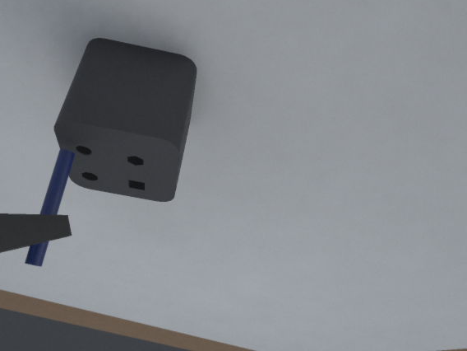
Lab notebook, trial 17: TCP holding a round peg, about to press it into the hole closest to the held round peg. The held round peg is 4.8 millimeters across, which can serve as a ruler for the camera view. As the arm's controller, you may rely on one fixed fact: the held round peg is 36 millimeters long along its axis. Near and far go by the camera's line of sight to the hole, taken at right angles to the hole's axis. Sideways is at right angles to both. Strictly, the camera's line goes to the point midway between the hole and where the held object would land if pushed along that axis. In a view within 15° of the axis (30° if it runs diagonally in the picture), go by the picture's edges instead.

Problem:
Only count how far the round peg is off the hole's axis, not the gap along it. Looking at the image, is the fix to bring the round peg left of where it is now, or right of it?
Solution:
The fix is to bring it right.

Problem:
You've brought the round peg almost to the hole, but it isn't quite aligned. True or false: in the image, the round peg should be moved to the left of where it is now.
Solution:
False

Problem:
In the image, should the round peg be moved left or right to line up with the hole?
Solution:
Right

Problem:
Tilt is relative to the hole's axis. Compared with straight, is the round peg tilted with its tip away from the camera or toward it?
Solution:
It's tilted with its tip toward the camera.

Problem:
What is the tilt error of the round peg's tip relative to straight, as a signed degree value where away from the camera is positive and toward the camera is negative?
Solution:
-13°

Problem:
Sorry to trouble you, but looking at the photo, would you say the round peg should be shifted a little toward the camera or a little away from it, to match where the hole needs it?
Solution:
away

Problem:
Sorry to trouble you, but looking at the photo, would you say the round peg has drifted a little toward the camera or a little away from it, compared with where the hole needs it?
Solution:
toward

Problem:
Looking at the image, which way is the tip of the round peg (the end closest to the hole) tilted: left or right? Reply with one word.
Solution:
left

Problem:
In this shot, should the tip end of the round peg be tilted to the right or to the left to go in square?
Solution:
It should be tilted to the right.

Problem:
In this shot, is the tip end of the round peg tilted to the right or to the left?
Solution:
It's tilted to the left.
